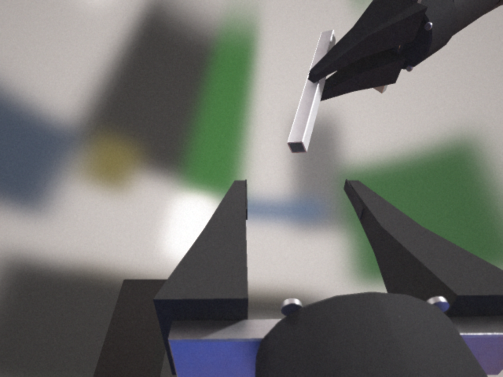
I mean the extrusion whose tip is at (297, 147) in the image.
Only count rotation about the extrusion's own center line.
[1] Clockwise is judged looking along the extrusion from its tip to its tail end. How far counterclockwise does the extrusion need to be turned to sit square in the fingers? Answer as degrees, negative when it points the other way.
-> -20.6
